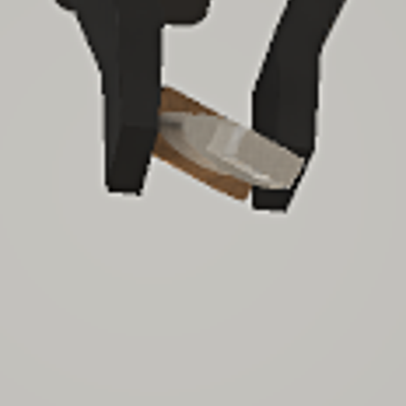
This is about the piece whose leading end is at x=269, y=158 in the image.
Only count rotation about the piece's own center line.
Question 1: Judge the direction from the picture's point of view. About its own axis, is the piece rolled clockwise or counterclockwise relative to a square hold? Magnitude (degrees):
Clockwise, 21°

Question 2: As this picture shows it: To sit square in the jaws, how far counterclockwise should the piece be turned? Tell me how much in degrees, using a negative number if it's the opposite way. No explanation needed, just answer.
21
